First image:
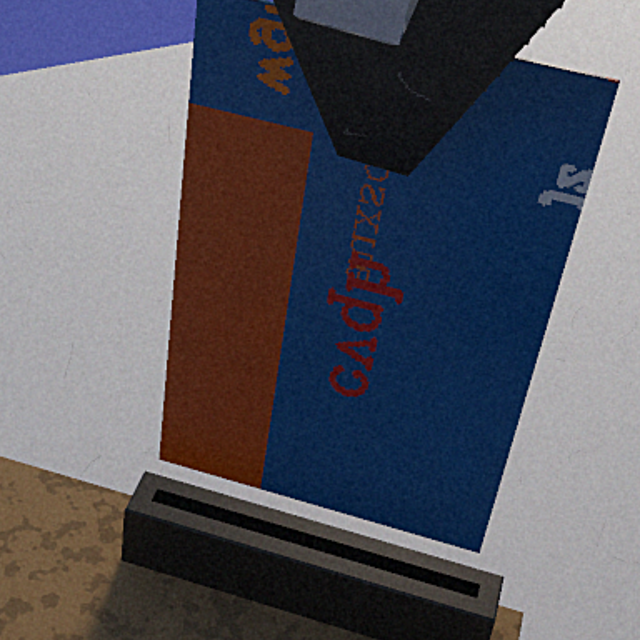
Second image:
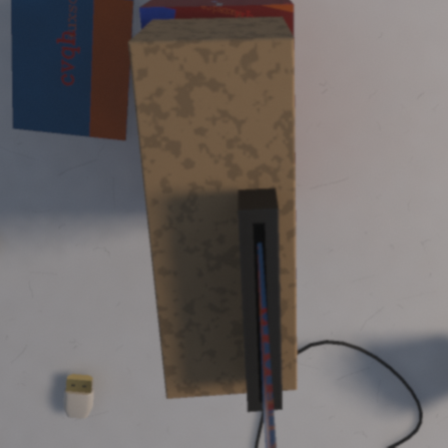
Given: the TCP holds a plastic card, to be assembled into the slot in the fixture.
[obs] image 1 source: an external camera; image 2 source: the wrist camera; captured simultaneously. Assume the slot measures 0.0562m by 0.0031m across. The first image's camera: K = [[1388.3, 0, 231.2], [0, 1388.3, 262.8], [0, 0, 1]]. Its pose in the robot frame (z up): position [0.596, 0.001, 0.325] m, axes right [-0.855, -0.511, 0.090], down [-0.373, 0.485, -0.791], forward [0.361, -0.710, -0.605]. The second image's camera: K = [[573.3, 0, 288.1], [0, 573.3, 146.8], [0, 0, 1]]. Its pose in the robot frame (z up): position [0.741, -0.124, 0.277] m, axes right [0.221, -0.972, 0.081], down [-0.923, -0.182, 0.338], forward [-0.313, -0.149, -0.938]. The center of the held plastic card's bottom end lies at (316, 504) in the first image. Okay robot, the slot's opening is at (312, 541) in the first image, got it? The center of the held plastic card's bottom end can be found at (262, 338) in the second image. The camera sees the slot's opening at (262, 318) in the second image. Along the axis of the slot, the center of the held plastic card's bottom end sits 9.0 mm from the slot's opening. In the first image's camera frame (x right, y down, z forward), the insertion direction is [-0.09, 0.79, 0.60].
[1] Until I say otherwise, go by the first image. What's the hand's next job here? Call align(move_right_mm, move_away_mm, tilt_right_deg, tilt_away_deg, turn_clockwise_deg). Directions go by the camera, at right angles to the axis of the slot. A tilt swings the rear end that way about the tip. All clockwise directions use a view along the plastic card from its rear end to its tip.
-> align(0.6, 0.1, 0, 0, 0)

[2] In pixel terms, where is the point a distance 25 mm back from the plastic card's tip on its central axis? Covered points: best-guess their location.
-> (337, 391)

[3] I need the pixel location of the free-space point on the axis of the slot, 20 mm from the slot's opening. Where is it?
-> (328, 456)

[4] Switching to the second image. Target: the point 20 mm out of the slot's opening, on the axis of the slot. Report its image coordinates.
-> (265, 371)

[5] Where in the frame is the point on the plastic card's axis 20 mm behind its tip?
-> (266, 399)

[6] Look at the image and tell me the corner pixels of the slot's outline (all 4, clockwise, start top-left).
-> (252, 223), (265, 222), (270, 401), (259, 402)

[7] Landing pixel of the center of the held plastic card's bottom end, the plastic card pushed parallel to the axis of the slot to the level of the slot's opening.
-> (261, 316)

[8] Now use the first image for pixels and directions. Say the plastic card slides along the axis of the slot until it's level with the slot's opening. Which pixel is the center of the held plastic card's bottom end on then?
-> (309, 541)

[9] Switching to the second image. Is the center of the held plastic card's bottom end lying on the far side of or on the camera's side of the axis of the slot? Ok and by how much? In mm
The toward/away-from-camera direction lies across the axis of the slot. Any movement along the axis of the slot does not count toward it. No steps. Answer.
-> 0.6 mm to the camera's side
